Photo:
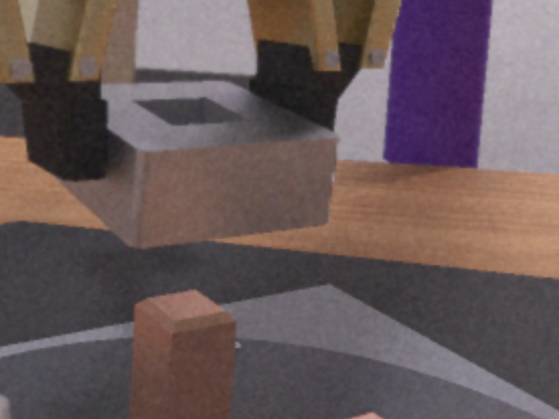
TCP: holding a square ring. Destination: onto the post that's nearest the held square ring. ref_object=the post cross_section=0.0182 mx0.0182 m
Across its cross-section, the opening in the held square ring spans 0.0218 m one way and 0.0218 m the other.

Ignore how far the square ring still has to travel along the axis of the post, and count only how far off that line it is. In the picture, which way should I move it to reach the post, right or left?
right
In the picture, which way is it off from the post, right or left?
left
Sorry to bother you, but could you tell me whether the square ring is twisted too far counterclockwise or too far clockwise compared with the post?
Clockwise
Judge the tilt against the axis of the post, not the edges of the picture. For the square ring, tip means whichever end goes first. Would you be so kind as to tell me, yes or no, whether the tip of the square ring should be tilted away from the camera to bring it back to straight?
No
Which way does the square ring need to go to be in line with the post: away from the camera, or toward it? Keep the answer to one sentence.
It needs to go toward the camera.
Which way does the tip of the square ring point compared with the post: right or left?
Left
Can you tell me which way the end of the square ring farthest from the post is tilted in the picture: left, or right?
Right
